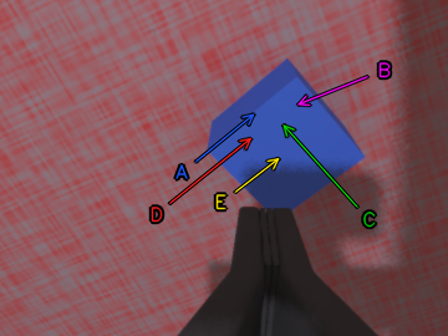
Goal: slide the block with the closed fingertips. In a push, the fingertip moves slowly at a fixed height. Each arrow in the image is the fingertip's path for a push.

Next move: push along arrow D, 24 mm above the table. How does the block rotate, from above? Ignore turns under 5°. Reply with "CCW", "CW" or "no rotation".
CW
